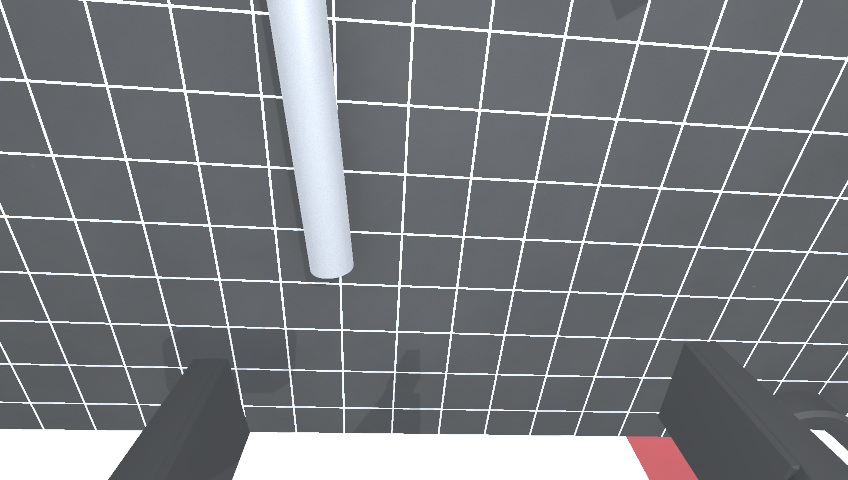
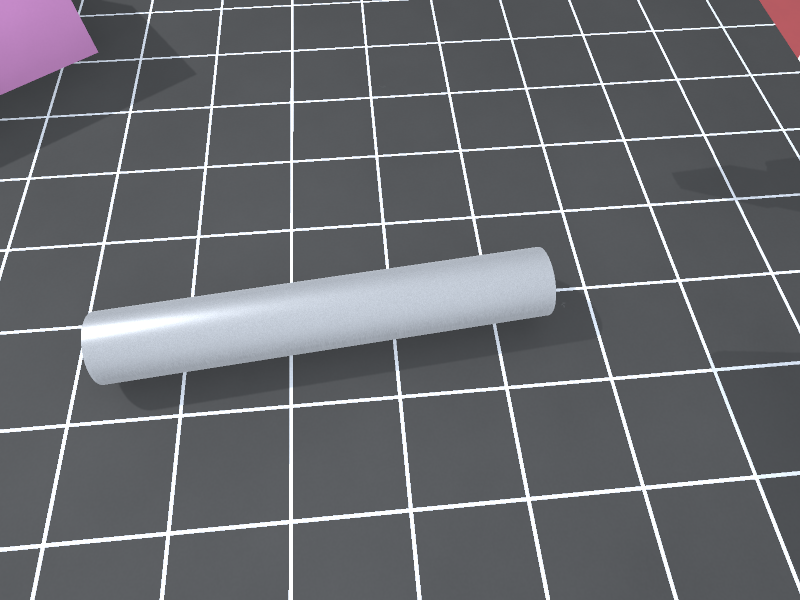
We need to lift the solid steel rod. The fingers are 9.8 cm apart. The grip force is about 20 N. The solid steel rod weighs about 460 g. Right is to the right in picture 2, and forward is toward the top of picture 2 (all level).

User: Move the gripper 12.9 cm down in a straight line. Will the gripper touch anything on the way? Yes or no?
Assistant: Yes
